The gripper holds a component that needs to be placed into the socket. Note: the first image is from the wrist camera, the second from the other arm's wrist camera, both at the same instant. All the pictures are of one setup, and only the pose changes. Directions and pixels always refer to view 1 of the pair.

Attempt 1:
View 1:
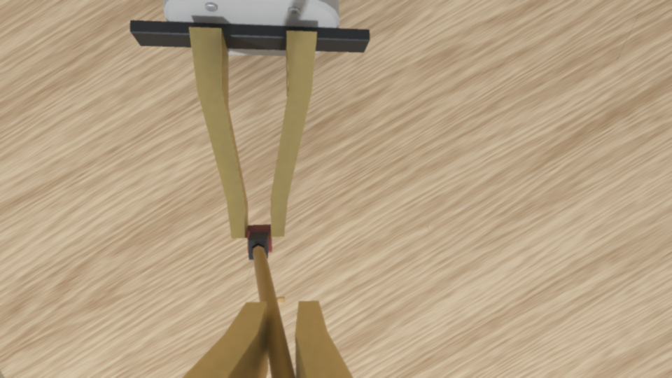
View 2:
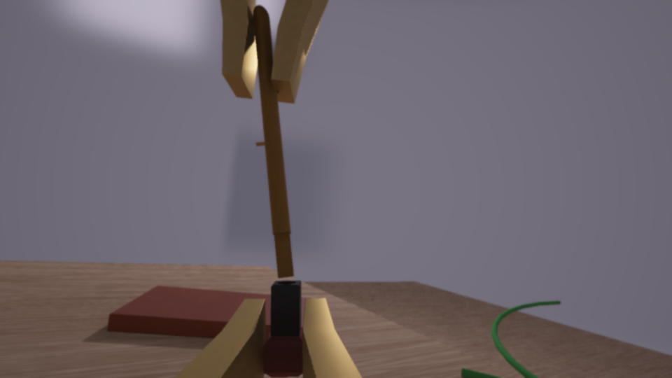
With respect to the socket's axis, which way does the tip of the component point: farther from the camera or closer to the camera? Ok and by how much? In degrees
6° closer
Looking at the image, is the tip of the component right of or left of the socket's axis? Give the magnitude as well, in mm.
0.2 mm right
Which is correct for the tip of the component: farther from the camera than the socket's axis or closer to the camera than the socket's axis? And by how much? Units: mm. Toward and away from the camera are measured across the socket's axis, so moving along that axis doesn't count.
0.0 mm
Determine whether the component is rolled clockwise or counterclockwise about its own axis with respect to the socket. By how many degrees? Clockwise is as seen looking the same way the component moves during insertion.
0°
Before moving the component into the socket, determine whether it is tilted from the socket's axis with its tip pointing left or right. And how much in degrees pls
8° left
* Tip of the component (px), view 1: (258, 250)

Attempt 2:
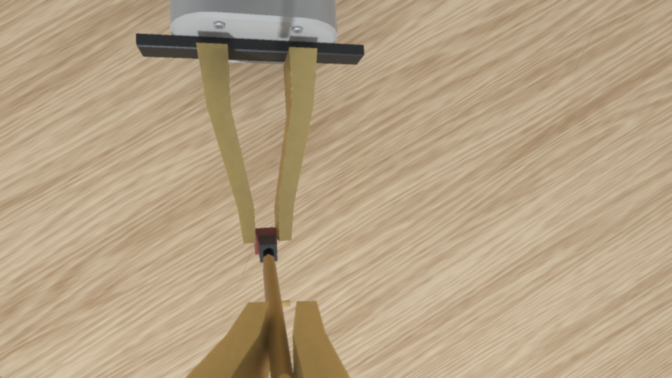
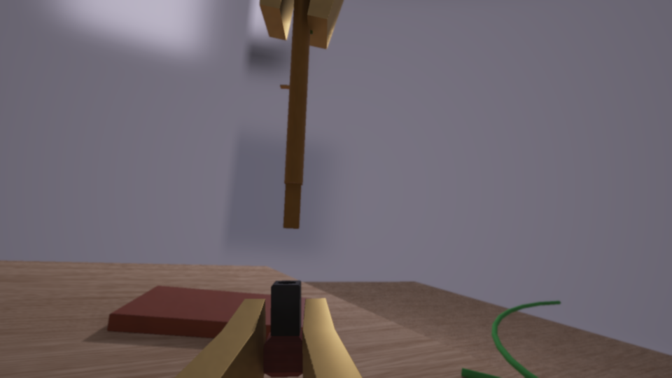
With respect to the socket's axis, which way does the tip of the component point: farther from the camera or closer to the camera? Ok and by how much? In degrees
1° farther
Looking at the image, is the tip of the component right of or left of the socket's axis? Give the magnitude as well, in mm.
0.8 mm left
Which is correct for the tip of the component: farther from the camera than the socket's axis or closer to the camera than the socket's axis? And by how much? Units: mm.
2.9 mm closer
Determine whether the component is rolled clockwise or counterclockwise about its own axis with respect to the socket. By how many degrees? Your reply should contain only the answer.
0°
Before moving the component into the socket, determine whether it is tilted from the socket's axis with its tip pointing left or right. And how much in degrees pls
2° right
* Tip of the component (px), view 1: (268, 259)

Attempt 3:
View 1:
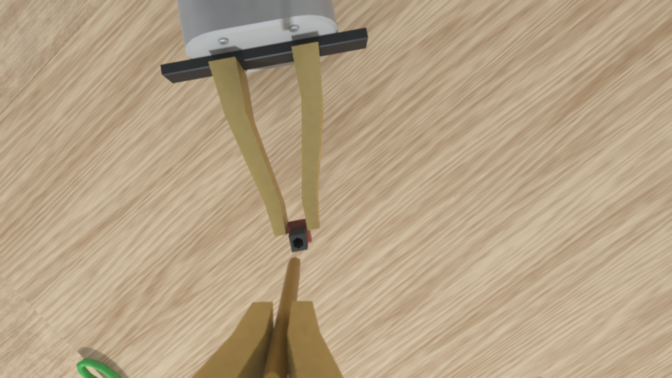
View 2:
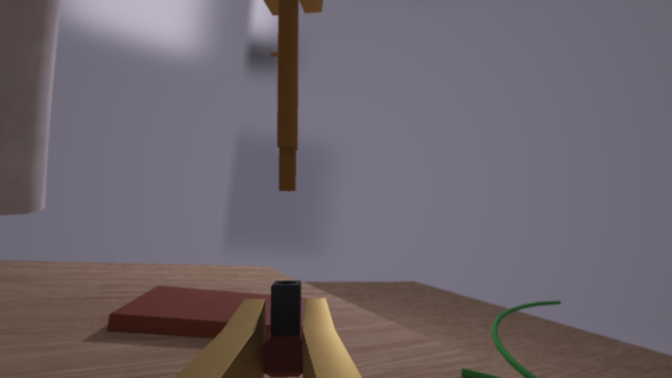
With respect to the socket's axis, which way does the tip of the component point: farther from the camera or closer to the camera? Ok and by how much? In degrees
1° farther
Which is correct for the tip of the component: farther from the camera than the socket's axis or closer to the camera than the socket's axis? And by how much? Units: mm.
0.2 mm closer
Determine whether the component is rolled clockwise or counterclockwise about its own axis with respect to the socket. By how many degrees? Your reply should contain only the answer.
10° clockwise
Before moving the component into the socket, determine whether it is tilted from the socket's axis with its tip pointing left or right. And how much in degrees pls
0°
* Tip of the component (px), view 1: (295, 261)

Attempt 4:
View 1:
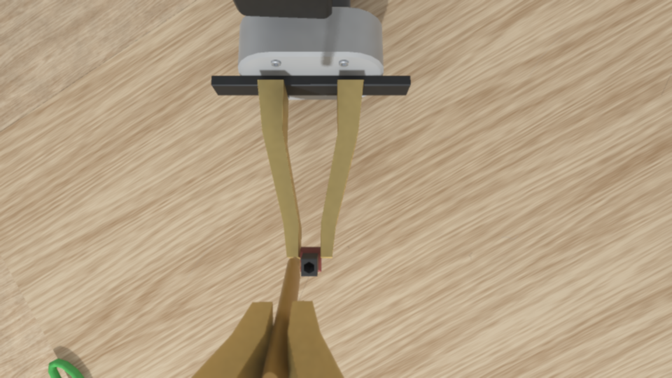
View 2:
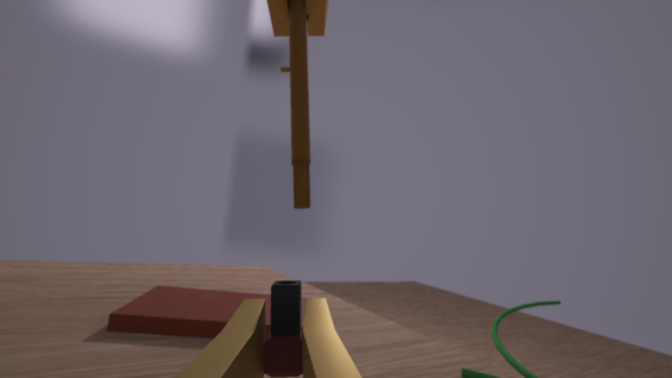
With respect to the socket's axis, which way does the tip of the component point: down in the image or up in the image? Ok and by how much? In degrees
7° up
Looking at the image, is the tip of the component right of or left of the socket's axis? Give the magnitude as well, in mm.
4.5 mm left
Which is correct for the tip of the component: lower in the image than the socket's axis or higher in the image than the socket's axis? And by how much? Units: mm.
7.4 mm higher
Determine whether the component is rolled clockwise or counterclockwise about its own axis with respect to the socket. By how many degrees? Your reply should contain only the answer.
5° counterclockwise
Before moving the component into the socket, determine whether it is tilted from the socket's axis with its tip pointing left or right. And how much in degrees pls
2° left
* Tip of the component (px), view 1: (295, 261)

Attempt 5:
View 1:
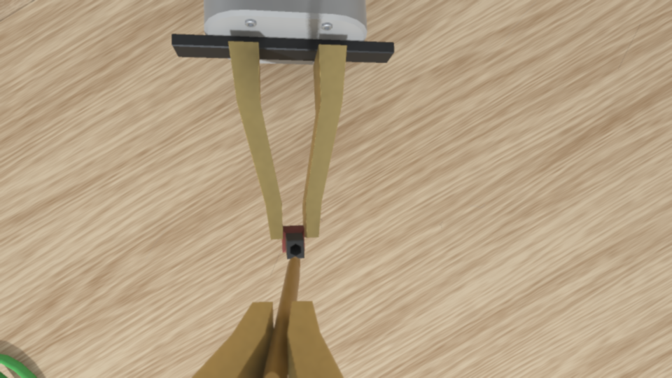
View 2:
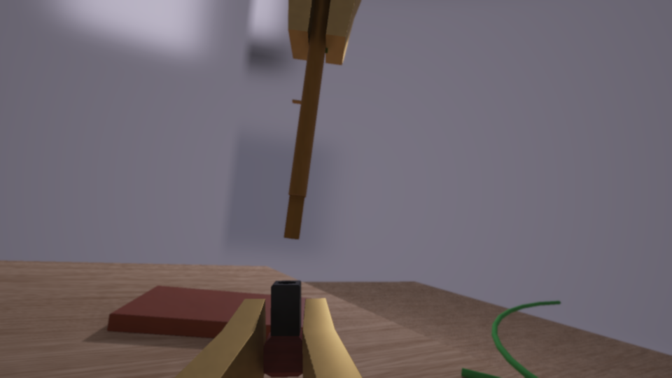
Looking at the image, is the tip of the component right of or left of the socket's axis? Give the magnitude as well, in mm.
1.3 mm left
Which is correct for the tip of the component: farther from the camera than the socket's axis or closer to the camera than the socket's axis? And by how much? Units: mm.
1.1 mm farther
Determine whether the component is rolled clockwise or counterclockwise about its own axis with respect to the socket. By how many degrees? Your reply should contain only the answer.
0°
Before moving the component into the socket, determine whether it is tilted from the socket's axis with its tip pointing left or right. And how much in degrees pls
7° right
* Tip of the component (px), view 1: (295, 261)
